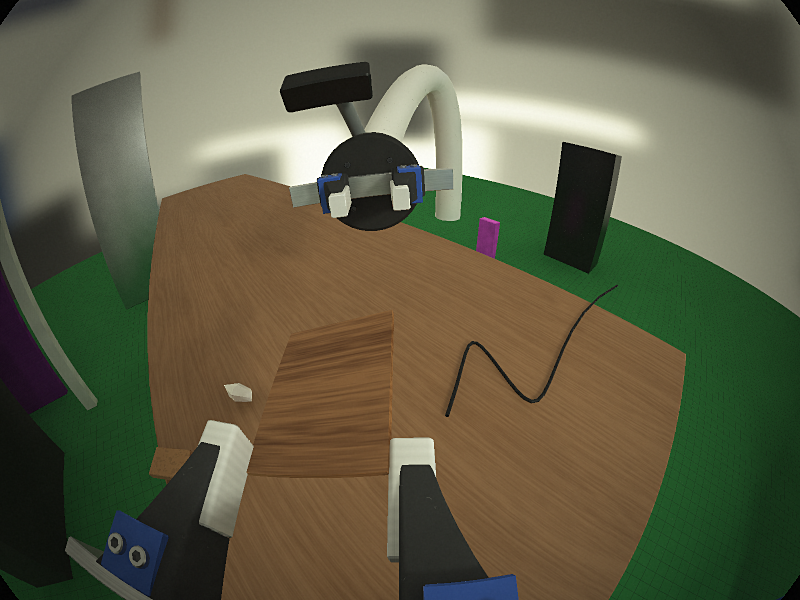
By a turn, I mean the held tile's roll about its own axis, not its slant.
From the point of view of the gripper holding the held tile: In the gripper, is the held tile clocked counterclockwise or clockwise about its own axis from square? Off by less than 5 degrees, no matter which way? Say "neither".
Counterclockwise

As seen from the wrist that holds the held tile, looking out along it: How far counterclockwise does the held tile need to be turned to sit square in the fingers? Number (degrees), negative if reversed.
-17

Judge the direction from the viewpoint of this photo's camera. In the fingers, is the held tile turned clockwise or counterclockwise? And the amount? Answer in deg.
Counterclockwise, 17 degrees
